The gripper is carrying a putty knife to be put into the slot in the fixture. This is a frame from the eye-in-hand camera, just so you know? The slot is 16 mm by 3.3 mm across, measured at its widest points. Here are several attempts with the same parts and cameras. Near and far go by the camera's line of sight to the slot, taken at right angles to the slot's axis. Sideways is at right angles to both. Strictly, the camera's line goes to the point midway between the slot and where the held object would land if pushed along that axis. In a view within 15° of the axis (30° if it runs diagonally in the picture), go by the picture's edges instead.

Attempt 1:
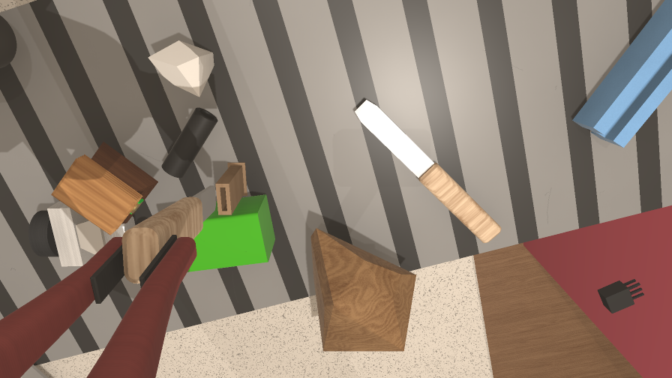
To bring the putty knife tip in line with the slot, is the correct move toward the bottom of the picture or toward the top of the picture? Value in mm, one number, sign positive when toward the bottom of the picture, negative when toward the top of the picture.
4

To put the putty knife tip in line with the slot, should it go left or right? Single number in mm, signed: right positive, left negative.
4

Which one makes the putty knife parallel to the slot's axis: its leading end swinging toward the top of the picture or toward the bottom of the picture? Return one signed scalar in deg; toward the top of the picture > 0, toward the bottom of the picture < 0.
13

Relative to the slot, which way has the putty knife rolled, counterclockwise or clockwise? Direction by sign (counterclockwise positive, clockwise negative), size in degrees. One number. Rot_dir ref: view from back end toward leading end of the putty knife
0
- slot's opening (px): (223, 199)
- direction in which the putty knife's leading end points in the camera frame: [-0.11, -0.10, 0.99]

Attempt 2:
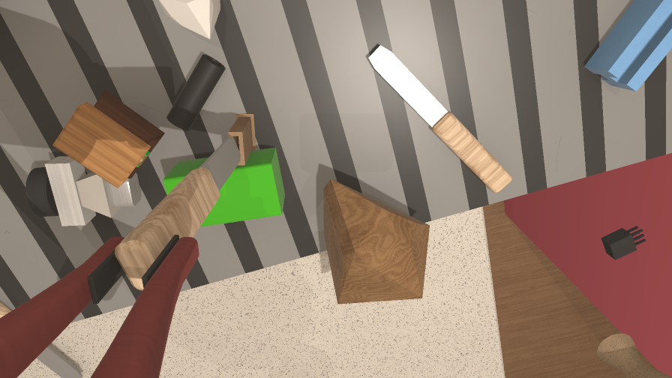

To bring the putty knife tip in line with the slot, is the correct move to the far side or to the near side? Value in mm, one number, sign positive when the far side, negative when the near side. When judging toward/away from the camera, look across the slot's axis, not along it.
1

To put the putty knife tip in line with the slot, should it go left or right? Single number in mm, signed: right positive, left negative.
1

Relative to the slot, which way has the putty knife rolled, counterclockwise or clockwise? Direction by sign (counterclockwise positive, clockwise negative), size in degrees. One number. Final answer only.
19
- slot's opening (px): (236, 148)
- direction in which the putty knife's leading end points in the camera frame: [0.00, -0.34, 0.94]

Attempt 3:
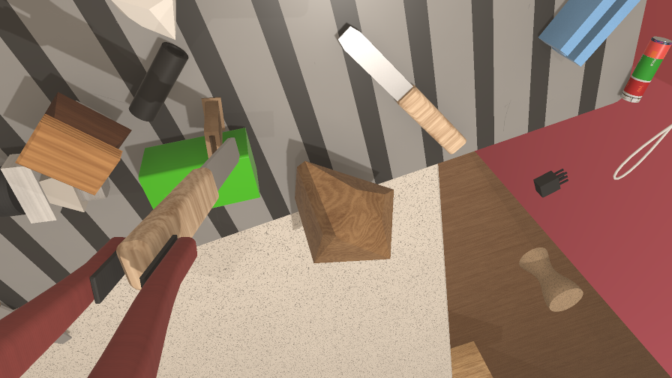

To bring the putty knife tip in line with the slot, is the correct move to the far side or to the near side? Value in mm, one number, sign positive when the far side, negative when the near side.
2

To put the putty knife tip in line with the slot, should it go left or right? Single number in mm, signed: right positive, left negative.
-13

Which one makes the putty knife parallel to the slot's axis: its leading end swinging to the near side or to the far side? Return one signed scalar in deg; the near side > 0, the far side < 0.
16

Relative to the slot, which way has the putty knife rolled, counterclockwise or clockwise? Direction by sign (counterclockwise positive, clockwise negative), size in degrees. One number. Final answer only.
11
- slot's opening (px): (213, 146)
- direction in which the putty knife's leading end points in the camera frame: [0.00, -0.34, 0.94]

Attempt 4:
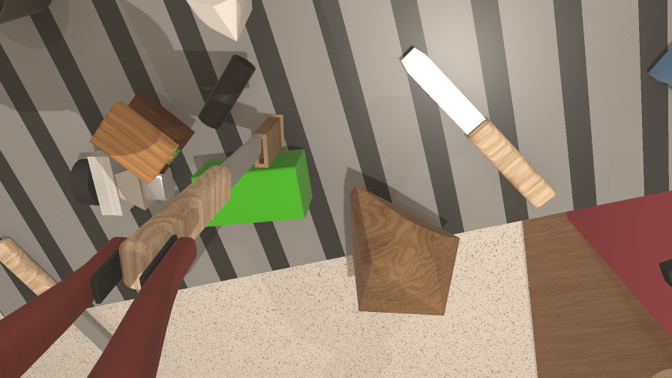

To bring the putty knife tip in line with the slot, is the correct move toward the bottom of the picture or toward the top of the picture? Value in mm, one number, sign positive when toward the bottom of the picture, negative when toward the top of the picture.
6

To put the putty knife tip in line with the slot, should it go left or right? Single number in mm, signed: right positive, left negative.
-1

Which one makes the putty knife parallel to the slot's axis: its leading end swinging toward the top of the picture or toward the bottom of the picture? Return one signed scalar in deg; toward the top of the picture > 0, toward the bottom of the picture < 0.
2

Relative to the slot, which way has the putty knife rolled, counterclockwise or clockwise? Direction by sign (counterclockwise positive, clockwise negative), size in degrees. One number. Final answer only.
-5
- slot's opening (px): (260, 151)
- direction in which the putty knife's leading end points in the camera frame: [0.12, -0.36, 0.93]

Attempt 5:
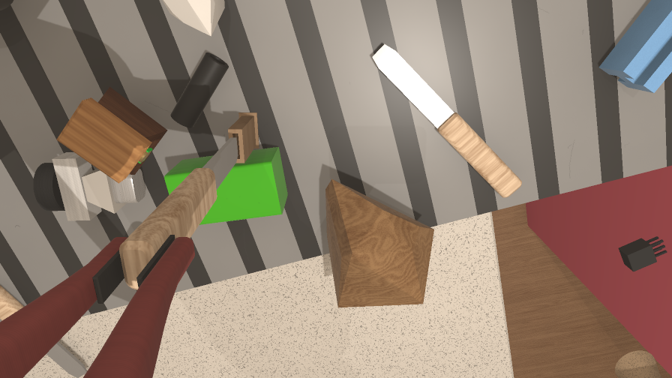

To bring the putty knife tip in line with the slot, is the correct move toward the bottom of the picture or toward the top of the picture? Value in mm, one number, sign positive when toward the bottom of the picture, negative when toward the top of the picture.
0

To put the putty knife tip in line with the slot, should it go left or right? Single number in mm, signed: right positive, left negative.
0

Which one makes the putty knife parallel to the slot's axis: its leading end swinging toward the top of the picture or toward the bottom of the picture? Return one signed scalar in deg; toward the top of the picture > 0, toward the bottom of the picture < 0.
0

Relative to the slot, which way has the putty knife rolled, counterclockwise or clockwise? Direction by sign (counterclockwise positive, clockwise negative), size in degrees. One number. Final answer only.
0
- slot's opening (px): (236, 146)
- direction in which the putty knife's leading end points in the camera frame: [0.00, -0.34, 0.94]

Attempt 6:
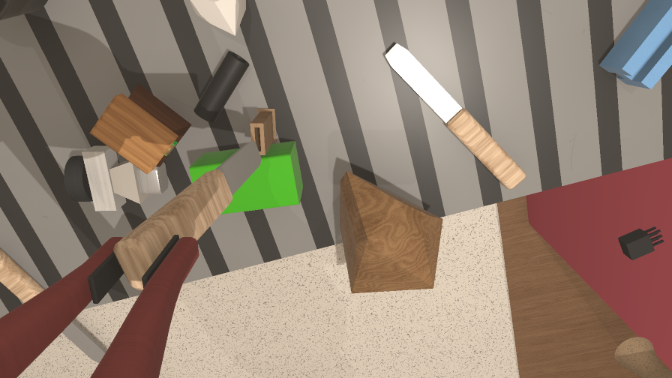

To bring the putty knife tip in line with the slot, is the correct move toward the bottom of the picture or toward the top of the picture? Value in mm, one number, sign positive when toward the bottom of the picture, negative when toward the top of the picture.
-2

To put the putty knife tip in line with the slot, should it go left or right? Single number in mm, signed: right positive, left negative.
-3

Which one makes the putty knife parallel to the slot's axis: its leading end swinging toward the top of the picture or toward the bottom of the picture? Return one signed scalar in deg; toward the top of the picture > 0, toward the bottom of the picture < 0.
1

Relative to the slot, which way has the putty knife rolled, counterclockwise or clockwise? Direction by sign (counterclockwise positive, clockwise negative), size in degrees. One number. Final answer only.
17
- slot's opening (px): (257, 139)
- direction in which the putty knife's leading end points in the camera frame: [0.10, -0.32, 0.94]

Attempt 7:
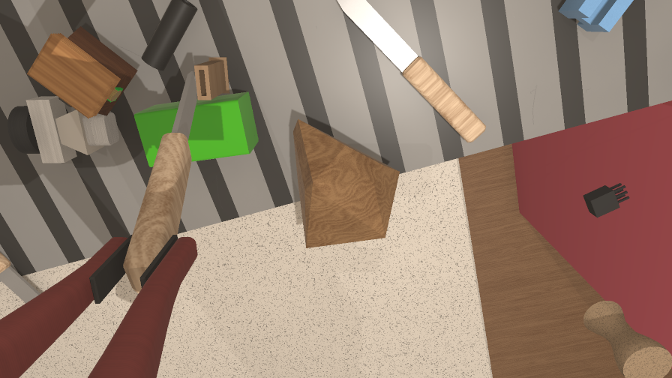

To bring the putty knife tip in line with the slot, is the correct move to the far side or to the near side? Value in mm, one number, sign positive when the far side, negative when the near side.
6

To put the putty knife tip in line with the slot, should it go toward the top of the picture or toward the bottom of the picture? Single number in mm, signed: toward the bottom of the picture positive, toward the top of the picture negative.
3

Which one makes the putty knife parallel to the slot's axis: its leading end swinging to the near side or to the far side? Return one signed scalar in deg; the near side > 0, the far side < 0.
1

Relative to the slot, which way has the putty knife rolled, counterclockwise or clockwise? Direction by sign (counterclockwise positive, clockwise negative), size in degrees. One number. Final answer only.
-1
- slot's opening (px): (202, 82)
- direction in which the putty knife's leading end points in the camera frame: [-0.14, -0.63, 0.77]
